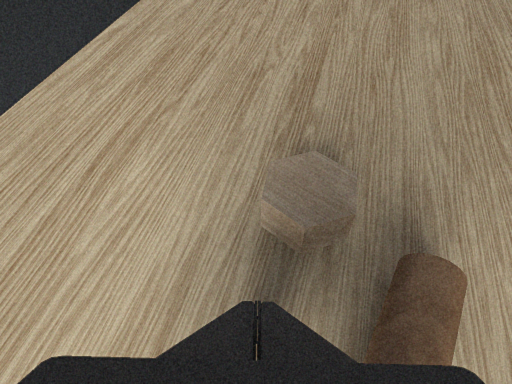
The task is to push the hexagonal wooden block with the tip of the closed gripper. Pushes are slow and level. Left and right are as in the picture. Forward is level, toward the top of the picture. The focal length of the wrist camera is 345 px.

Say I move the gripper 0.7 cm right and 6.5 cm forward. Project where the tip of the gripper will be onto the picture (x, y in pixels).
(269, 208)

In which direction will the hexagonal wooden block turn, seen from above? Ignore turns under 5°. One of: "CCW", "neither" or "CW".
CW
